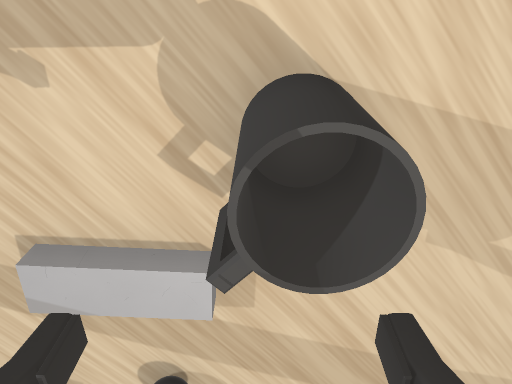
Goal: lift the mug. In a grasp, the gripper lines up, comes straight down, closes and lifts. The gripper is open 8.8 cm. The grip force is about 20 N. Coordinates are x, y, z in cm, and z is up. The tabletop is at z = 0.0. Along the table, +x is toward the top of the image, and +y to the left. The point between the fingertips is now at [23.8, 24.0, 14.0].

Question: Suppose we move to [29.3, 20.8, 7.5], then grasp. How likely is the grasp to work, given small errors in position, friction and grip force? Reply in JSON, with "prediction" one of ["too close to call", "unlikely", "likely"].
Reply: {"prediction": "unlikely"}
